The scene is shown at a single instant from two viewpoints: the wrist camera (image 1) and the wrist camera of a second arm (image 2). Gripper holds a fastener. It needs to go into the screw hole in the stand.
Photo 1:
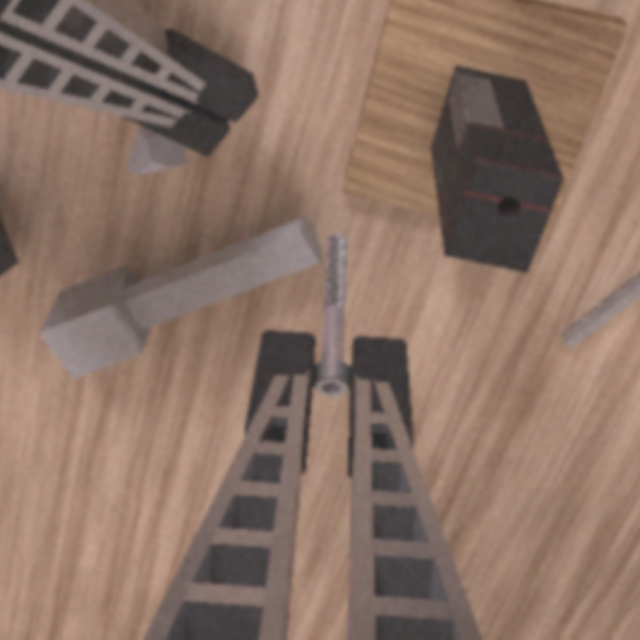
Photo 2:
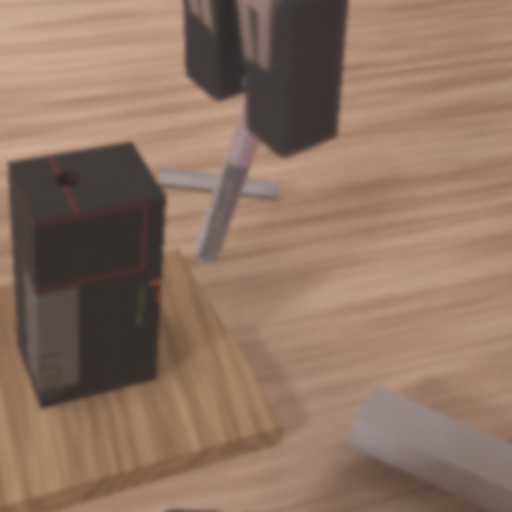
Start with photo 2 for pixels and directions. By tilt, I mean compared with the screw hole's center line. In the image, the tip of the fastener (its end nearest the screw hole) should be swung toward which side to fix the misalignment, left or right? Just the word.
right

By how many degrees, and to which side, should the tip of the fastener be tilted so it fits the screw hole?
13° to the right
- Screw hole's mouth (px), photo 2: (68, 179)
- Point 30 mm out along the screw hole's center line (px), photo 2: (65, 19)

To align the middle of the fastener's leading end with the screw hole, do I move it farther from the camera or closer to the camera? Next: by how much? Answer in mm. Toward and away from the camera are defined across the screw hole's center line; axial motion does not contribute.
25 mm farther

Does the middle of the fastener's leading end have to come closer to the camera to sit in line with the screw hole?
No
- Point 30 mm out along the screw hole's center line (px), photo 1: (535, 309)
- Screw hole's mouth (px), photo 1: (508, 207)
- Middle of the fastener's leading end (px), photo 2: (205, 256)
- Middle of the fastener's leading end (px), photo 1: (337, 239)

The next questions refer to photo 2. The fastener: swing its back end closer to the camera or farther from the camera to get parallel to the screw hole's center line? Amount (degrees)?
9° closer

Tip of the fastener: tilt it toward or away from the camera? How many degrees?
Away, 9°
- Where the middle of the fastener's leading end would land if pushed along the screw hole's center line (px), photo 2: (203, 281)
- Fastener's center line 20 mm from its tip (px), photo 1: (333, 329)
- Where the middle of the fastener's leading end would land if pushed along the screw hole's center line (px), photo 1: (338, 224)
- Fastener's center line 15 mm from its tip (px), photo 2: (235, 169)

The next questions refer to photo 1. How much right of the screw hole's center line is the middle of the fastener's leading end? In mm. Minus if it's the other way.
-34

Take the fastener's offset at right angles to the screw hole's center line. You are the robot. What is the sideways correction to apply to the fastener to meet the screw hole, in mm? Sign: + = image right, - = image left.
+34 mm
